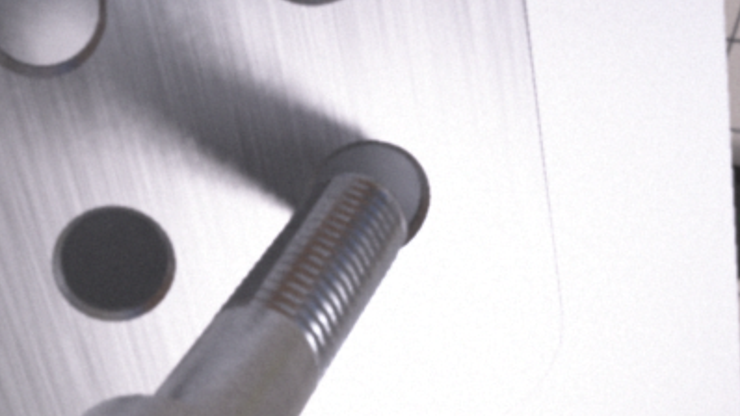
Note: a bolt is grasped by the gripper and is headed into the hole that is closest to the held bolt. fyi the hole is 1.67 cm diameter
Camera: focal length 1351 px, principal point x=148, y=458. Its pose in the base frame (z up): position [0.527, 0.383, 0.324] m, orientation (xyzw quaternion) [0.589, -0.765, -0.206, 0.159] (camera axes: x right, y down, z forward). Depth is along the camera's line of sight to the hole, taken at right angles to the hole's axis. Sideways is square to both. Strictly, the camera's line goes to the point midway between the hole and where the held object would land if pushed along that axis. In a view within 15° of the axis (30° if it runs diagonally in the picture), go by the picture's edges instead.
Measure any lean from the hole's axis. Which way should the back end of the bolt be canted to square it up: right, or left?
It should be canted right.
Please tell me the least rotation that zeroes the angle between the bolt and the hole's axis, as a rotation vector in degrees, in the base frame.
[24, -1, 0]
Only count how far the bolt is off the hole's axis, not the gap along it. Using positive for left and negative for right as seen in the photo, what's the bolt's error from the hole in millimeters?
+2.7 mm
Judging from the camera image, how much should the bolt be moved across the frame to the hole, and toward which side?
2.7 mm toward the right
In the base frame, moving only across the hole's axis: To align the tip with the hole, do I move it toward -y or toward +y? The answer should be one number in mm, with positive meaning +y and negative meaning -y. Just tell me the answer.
-2.9
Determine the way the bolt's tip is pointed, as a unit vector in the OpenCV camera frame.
[0.40, -0.54, 0.74]
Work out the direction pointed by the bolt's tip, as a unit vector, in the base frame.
[-0.01, -0.41, -0.91]
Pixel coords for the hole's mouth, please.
x=367, y=202
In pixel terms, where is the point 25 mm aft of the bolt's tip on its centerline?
x=300, y=301
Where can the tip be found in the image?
x=355, y=223
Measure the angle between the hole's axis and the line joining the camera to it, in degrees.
21.3
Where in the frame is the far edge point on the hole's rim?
x=386, y=250
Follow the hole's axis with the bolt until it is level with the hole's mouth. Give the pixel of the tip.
x=347, y=203
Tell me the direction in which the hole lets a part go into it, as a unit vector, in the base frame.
[0.00, 0.00, -1.00]
